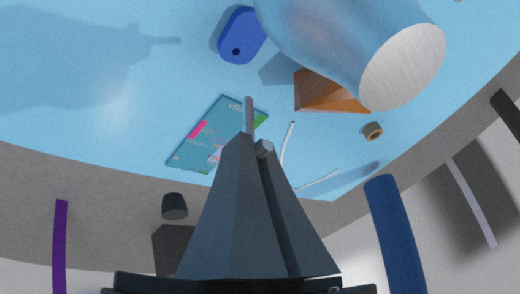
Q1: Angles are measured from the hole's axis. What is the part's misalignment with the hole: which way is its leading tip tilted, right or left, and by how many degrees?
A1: Right, 12 degrees

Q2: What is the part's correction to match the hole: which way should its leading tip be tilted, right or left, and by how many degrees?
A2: Left, 12 degrees

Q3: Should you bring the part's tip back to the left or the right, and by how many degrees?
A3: The left, 12°

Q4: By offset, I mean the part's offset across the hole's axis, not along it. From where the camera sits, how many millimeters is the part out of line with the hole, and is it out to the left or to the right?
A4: 3 mm, to the left

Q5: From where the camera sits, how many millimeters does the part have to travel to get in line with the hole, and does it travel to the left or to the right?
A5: 3 mm, to the right

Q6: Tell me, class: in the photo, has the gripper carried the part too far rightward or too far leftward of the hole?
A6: It has carried it too far leftward.

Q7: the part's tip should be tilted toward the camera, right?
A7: yes

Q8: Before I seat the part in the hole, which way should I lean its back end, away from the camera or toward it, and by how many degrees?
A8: Away from the camera, by 4 degrees.

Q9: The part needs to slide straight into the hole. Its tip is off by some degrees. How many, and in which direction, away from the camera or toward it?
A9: 4 degrees, away from the camera.

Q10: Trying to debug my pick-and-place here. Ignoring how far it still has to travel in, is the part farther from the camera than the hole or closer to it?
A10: Closer

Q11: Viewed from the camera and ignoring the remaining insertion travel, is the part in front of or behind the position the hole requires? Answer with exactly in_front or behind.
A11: in_front

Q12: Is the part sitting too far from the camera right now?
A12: No
